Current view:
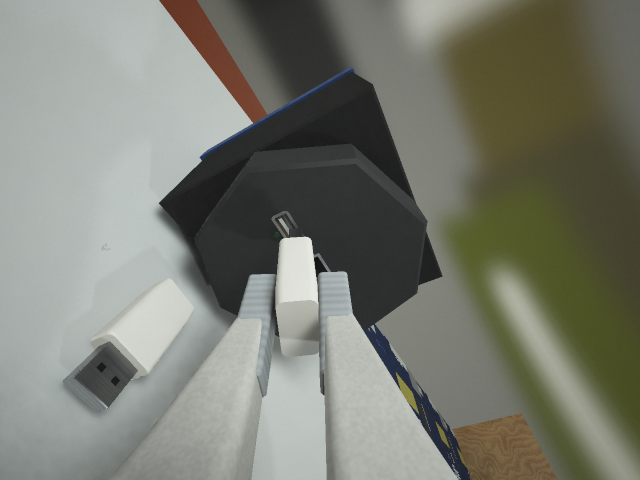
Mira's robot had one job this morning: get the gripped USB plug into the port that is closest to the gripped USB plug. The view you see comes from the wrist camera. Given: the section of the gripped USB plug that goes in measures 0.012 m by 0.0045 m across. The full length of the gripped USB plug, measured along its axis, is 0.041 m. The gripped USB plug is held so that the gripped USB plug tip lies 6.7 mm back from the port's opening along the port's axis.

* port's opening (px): (288, 229)
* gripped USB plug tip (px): (296, 243)
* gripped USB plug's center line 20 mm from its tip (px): (297, 275)
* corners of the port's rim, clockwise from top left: (274, 218), (285, 213), (302, 239), (291, 244)
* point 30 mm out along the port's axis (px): (280, 285)
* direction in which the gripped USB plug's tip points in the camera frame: [-0.08, -0.45, 0.89]
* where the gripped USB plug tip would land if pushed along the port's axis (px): (297, 233)
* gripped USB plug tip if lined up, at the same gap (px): (287, 239)
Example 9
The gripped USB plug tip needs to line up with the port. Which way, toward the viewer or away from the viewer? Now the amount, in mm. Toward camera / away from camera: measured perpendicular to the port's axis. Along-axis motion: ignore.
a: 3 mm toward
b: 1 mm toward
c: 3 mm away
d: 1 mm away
b
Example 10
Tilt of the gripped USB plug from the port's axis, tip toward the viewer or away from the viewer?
away
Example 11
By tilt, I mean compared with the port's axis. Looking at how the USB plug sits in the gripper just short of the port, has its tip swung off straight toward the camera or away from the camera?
Its tip has swung 7° away from the camera.
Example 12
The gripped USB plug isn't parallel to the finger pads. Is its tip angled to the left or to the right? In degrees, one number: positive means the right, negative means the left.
-4
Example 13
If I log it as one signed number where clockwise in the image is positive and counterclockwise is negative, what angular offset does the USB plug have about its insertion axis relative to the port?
25°
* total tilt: 7 deg
